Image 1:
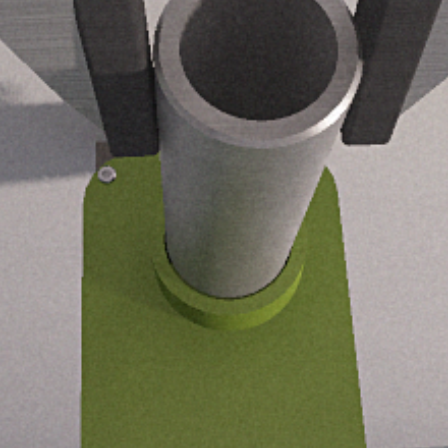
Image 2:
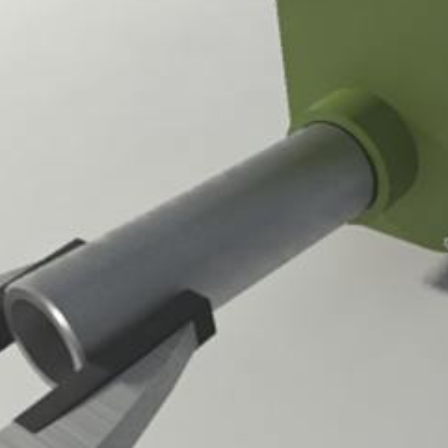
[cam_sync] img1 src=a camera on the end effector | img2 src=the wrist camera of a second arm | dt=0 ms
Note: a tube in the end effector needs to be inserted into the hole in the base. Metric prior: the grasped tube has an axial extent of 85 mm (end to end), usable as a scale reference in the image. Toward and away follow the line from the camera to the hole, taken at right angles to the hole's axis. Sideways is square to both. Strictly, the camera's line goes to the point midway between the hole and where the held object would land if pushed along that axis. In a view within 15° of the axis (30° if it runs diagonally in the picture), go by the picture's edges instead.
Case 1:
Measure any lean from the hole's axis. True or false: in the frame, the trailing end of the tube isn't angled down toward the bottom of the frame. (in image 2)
True
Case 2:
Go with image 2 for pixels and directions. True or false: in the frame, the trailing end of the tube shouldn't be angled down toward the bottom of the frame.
False
